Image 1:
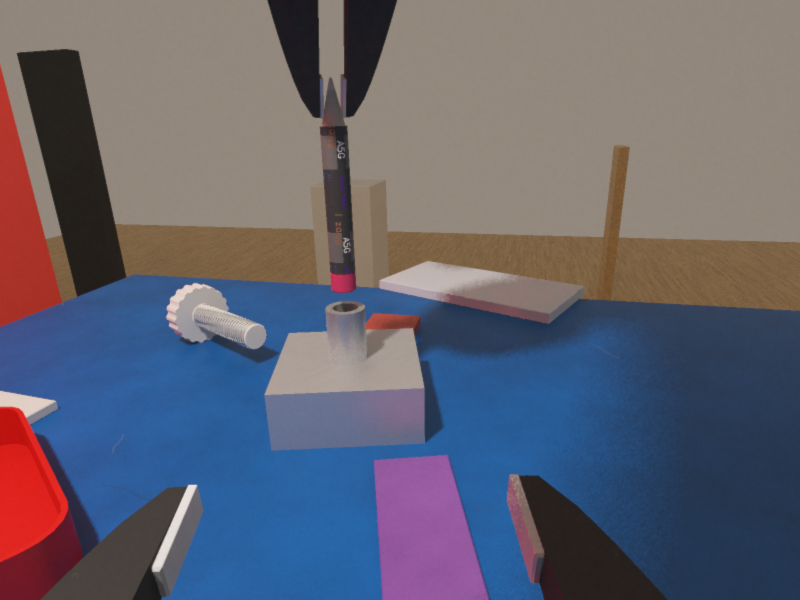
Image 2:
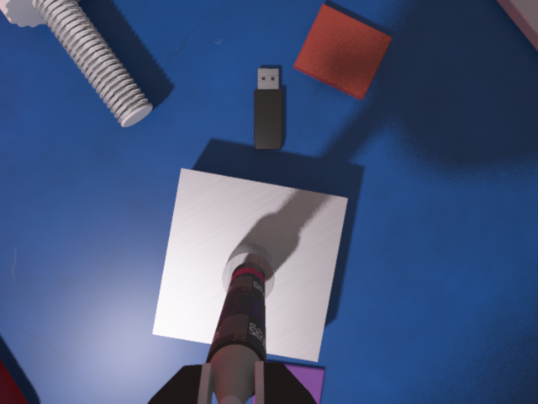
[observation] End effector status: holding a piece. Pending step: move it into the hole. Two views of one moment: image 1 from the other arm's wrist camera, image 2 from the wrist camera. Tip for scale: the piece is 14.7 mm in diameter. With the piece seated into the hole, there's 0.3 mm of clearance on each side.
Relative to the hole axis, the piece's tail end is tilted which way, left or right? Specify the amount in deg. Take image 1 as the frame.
0°
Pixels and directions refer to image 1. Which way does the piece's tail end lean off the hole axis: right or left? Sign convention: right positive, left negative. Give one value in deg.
0
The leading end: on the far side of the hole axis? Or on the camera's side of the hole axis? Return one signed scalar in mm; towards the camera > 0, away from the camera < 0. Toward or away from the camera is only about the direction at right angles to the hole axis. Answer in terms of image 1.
-0.1
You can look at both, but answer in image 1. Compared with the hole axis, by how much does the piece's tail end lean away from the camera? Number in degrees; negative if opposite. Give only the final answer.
0
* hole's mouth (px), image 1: (345, 307)
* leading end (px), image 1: (344, 289)
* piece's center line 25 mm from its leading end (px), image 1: (341, 248)
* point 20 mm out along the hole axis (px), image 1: (343, 275)
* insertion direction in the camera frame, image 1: [0.03, 0.94, 0.34]
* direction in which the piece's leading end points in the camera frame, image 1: [0.03, 0.94, 0.35]
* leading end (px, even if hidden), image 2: (247, 284)
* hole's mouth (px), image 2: (248, 279)
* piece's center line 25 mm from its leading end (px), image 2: (245, 299)
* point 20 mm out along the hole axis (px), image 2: (247, 289)
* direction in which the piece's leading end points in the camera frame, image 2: [-0.02, -0.05, 1.00]
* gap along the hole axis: 11.2 mm
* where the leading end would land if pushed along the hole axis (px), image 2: (248, 278)
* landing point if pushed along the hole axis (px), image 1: (345, 307)
